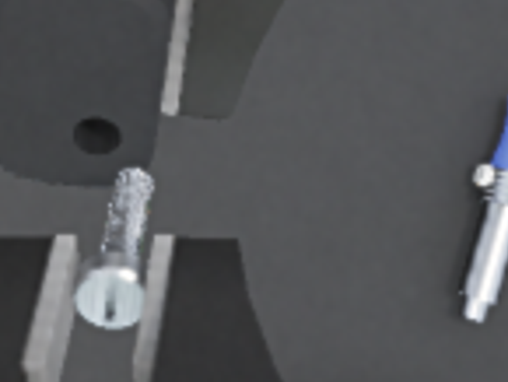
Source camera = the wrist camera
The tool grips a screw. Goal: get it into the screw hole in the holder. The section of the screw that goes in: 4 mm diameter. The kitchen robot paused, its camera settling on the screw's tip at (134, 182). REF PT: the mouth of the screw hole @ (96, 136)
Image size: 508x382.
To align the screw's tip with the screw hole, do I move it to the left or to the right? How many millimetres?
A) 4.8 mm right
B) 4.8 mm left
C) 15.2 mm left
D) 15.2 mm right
B
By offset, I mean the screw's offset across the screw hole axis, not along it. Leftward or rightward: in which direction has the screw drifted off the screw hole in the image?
Rightward
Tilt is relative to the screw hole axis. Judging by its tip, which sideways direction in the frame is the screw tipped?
Right
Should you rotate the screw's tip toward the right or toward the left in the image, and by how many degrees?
Toward the left, 2.0°
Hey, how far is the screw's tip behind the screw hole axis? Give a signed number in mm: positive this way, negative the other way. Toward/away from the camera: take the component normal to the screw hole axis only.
0.5
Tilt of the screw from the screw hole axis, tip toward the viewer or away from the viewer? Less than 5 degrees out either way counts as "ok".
ok
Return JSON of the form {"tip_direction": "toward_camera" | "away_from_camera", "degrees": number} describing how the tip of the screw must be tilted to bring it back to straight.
{"tip_direction": "toward_camera", "degrees": 3.1}
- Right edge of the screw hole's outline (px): (120, 139)
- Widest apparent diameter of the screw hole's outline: 49 px
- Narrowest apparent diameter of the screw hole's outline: 37 px
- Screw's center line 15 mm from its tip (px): (115, 277)
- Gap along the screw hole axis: 6.1 mm
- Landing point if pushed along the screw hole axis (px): (139, 146)
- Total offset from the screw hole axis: 4.8 mm
